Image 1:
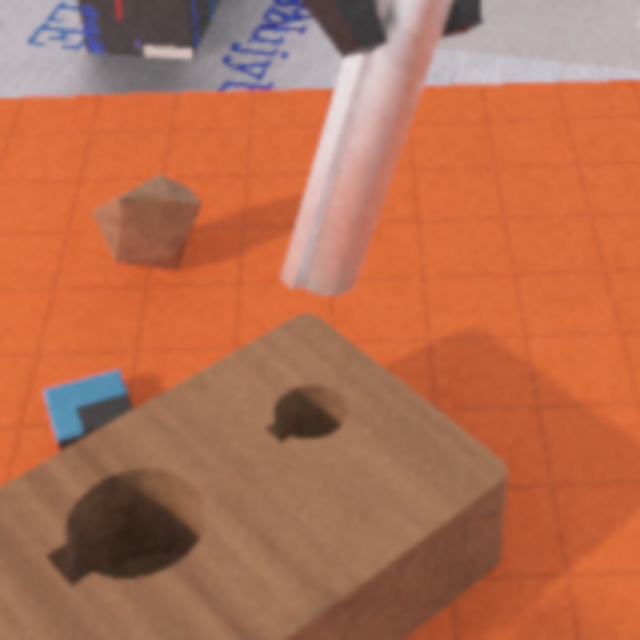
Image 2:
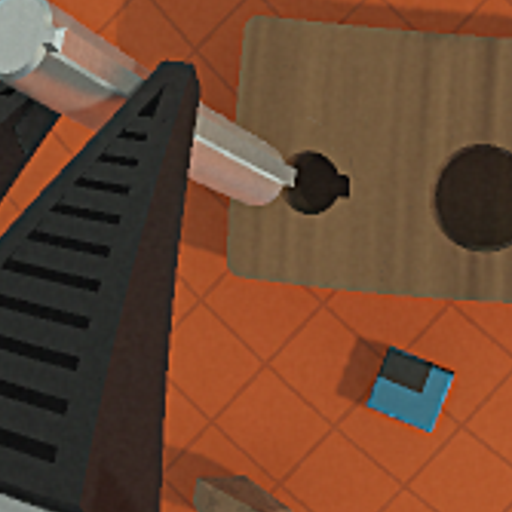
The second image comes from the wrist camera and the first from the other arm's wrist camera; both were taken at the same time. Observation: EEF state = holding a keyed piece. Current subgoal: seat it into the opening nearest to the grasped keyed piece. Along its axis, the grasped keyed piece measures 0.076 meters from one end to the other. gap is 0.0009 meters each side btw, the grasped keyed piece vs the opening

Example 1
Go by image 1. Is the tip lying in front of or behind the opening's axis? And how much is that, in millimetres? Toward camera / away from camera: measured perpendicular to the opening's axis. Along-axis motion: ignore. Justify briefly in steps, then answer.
Tip at [321, 275], opening at [310, 411]
Gap along the axis ≈ 31.7 mm
Pushed straight in, it lands at [328, 403]
Its miss has a component of 7.2 px away from the viewer
Scale that way ≈ 3.86 px/mm
Offset = 7.2 / 3.86 = 1.9 mm
So: Behind, 1.9 mm
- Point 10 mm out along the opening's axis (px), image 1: [308, 373]
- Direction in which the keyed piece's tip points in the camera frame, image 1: [-0.28, 0.76, 0.59]
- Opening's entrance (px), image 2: [309, 182]
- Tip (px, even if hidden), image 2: [258, 174]
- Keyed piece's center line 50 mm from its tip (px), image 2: [117, 97]
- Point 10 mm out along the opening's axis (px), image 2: [300, 182]
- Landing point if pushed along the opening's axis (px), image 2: [292, 178]
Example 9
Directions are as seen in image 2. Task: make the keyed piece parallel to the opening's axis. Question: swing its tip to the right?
No
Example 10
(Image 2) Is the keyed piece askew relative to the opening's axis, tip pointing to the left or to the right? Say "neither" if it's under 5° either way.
Right
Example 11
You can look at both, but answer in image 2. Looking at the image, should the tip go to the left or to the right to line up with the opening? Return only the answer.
Right
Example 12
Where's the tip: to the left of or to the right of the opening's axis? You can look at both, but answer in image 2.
Left
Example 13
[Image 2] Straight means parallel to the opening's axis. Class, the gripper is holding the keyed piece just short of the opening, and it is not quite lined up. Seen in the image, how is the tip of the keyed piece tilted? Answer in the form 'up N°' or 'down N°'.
down 10°
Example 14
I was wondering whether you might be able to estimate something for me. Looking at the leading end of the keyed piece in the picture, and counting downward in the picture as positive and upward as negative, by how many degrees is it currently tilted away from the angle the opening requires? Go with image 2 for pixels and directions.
+10°
